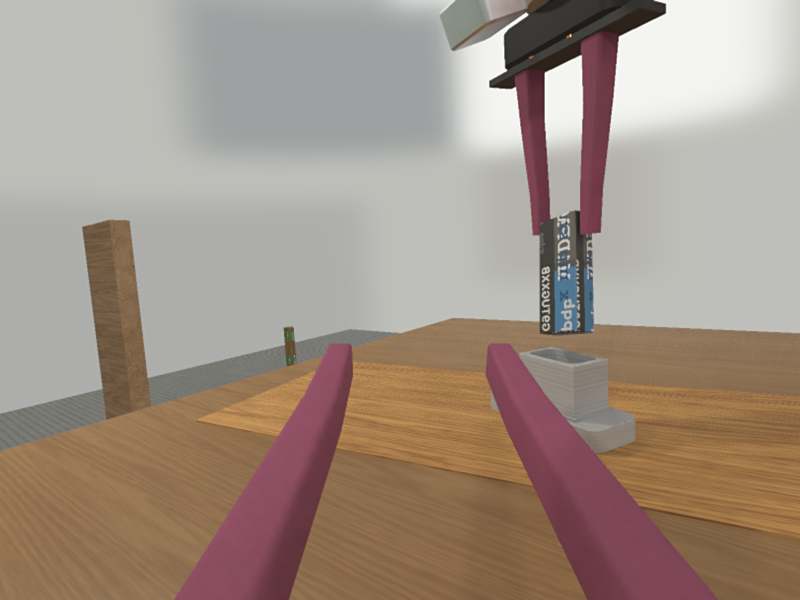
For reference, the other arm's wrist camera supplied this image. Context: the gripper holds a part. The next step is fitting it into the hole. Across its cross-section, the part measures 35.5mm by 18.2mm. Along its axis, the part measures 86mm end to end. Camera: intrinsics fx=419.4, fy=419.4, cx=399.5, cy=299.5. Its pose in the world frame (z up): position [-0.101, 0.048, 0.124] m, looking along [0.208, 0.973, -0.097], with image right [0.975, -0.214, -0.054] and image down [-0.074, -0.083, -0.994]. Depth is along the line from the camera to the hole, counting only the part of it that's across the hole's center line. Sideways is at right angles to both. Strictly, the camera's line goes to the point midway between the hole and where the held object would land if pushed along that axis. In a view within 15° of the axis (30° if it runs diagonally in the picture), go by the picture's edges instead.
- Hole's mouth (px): (561, 355)
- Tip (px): (565, 333)
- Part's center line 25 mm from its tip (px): (565, 298)
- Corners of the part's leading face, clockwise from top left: (539, 333), (576, 330), (594, 333), (556, 335)
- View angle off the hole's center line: 77 deg
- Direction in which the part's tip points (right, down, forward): [-0.06, 0.98, -0.17]
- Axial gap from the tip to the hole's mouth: 14.7 mm
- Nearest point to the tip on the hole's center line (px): (561, 335)
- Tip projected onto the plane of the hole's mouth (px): (566, 353)
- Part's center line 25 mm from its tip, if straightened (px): (565, 298)
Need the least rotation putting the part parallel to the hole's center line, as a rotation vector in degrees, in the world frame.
[14, -9, 0]
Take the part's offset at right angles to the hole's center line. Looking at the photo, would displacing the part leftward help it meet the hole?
Yes
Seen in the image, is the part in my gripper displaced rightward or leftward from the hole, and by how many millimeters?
Rightward, 3.3 mm
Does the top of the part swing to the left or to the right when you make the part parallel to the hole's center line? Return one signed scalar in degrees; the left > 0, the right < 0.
0
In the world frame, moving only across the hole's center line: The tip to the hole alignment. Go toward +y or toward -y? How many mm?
4.0 mm -y
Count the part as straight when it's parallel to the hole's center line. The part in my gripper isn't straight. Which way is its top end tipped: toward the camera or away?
Away from the camera.
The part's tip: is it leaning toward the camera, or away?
toward
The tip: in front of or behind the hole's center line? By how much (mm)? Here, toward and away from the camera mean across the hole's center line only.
Hard to tell from this view: somewhere between 1.0 mm in front and 13.0 mm behind. I'd look again from closer, or from another side.
